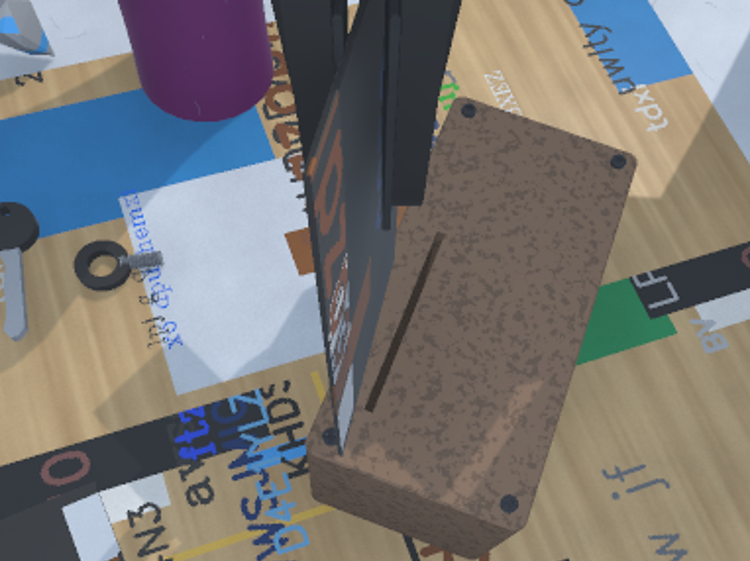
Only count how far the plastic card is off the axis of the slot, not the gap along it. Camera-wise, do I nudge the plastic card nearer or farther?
farther
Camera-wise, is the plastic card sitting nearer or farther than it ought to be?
nearer
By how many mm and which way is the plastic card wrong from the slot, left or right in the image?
7.9 mm left
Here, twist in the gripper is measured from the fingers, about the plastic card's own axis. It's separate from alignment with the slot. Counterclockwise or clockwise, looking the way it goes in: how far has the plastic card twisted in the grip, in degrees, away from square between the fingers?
clockwise, 13 degrees
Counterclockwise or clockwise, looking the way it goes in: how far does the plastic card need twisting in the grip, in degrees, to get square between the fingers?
counterclockwise, 13 degrees
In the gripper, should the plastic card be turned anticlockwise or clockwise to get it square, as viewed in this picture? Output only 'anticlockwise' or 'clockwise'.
anticlockwise
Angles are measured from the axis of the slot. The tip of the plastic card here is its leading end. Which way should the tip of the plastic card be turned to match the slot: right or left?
Left
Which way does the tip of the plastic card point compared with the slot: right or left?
Right
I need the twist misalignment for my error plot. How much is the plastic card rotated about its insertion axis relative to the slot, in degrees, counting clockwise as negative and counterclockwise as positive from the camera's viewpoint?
7°
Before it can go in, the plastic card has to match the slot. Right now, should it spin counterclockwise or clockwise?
clockwise
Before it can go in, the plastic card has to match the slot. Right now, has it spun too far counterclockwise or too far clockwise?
counterclockwise
